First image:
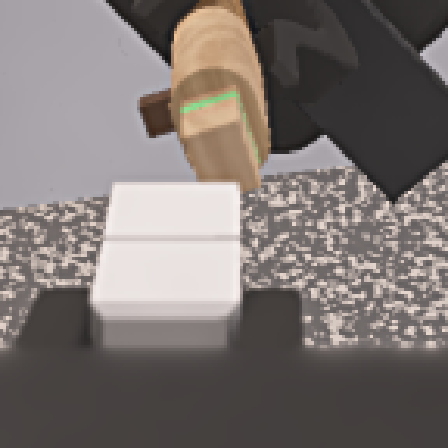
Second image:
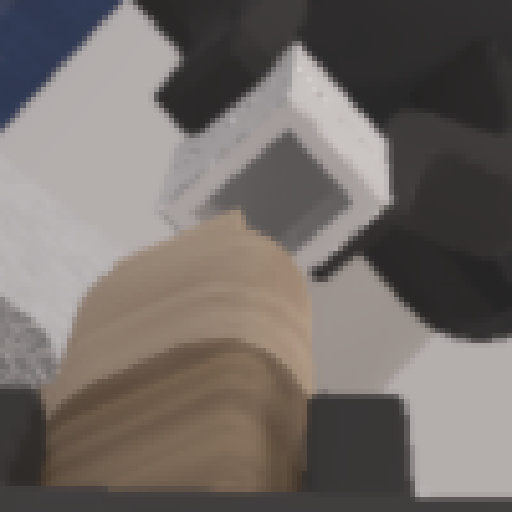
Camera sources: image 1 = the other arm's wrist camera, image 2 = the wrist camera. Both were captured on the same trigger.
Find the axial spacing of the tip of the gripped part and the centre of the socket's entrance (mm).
25.9 mm
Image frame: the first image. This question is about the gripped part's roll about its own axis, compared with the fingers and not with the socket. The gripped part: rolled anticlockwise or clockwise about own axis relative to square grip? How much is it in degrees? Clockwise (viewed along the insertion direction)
Anticlockwise, 25.0°
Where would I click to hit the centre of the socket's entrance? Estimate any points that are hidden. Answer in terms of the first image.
(177, 249)
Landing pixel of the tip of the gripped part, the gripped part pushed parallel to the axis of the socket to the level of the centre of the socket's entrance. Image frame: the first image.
(219, 269)
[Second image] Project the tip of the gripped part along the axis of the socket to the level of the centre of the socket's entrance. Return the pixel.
(217, 188)
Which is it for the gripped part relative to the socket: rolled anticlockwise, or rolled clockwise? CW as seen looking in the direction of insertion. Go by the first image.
Clockwise
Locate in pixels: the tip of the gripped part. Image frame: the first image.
(221, 162)
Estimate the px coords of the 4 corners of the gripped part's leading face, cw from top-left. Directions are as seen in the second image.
(118, 260), (236, 209), (275, 293), (158, 344)
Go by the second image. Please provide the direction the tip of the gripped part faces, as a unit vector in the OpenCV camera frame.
[0.01, -0.16, 0.99]
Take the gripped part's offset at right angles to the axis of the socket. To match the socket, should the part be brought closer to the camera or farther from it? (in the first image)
Closer
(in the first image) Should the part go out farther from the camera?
No
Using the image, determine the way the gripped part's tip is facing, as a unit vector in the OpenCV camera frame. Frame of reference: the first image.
[0.04, 0.35, -0.93]
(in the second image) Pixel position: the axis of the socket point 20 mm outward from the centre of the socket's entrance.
(264, 275)
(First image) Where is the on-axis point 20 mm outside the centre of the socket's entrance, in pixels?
(184, 165)
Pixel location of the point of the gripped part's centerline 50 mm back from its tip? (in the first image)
(216, 21)
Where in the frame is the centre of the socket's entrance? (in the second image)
(272, 207)
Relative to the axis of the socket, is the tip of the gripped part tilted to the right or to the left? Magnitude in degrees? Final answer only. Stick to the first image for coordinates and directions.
Right, 1.5°
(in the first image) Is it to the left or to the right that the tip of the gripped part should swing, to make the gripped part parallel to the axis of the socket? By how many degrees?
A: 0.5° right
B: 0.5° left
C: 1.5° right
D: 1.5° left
D
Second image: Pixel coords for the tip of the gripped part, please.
(197, 277)
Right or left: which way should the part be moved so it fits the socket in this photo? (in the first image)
left
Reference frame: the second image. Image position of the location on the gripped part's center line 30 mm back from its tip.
(177, 429)
